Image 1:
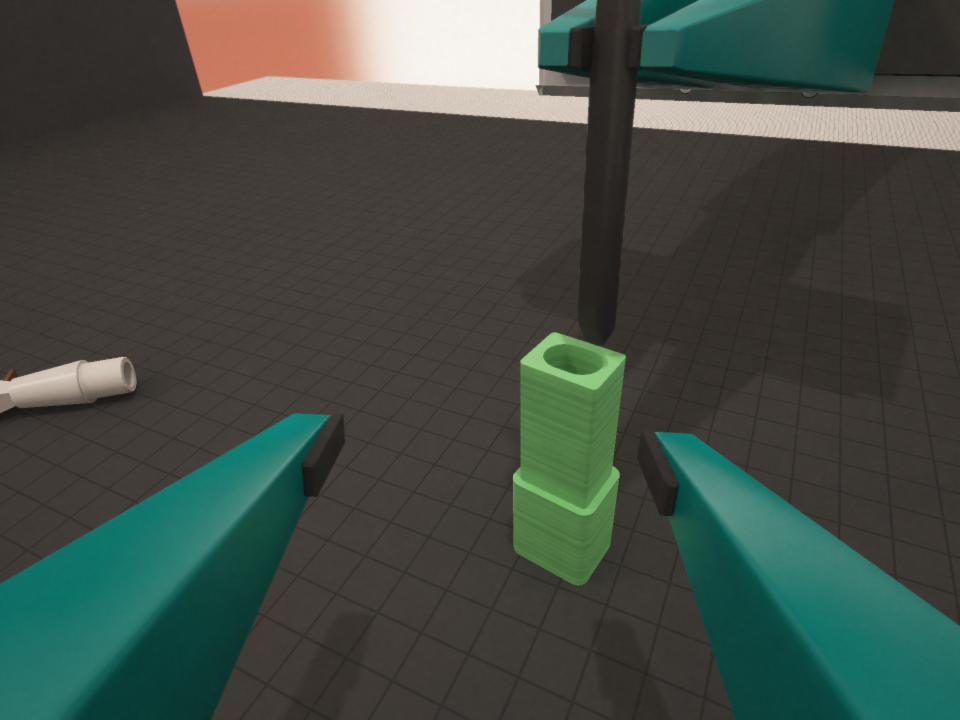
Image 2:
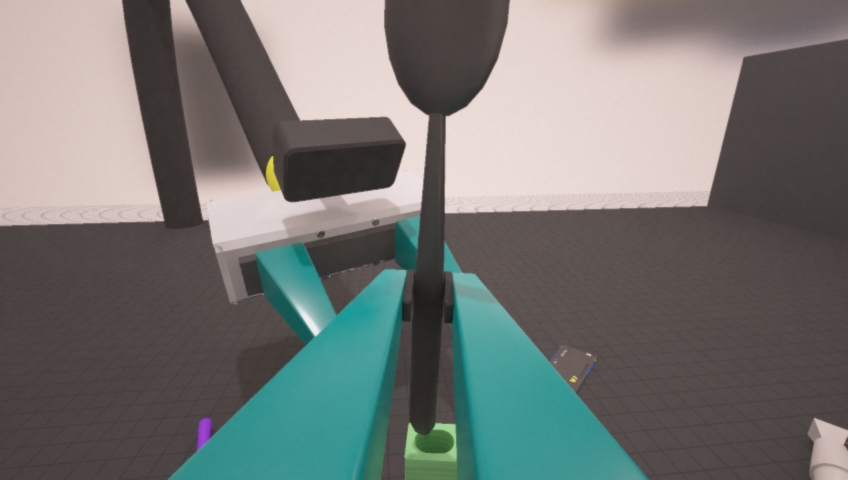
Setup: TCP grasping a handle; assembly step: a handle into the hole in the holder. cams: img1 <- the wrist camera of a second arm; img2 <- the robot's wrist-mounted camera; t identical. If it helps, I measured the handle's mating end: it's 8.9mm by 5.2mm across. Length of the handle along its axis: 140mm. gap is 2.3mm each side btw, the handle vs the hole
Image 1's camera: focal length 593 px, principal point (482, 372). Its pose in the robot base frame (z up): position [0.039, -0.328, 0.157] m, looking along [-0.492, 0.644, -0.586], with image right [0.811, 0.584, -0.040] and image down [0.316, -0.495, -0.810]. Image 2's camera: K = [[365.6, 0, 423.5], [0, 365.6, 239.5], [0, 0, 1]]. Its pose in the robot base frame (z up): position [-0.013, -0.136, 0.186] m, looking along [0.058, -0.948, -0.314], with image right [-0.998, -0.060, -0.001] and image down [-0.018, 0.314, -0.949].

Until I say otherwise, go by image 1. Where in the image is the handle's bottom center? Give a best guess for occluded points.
(594, 340)
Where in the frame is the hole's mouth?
(572, 358)
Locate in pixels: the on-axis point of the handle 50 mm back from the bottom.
(613, 76)
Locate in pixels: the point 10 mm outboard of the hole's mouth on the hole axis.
(575, 319)
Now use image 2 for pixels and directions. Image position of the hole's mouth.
(434, 440)
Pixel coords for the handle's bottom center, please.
(421, 430)
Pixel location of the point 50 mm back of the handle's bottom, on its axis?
(428, 300)
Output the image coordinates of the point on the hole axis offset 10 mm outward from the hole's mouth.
(434, 417)
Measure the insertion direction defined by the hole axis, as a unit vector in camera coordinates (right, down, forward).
[0.00, 0.95, 0.31]
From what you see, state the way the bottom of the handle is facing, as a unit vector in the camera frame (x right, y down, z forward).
[-0.04, 0.92, 0.38]
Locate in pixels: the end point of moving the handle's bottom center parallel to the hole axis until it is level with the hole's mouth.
(421, 443)
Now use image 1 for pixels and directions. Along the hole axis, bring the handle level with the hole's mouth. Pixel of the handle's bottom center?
(592, 361)
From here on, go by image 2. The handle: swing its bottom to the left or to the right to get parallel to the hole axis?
right
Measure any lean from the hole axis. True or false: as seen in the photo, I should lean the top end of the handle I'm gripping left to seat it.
True
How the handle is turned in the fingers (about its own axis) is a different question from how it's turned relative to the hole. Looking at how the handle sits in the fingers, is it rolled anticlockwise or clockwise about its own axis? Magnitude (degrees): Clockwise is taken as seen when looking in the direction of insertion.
clockwise, 21.9°
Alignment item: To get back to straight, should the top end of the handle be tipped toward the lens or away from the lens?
The top end should be tipped 4.0° away from the lens.
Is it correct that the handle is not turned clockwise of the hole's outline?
No
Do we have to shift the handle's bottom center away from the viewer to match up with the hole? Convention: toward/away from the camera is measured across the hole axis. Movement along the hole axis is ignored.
yes
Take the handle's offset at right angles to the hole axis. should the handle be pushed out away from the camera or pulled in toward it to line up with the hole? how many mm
pushed out away from the camera, 1.1 mm
